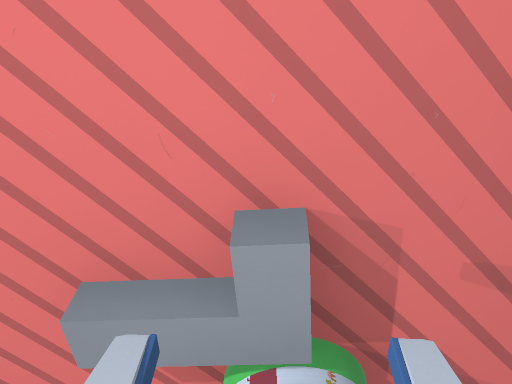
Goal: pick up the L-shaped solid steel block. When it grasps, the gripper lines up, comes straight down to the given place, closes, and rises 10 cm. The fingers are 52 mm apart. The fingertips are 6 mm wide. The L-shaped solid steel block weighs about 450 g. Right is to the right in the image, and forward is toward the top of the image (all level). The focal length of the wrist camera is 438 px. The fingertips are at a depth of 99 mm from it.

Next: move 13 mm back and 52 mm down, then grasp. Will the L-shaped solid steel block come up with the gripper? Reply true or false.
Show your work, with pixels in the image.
Open fingertips: (195, 249) and (346, 250)
Their height above the table: 7 mm
Way in: clear.
The fingers overlap it by 13 mm from their tips.
Width at the pads: 24 mm
Once gripped, the pads press on it head-on.
Weight: about 450 g
Center of mass: (211, 307), 33 mm horizontally from the middle of where it's gripped
The pads can hold that.
Answer: true

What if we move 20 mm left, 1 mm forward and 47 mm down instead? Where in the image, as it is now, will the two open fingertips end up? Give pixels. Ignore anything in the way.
(129, 222) and (291, 222)
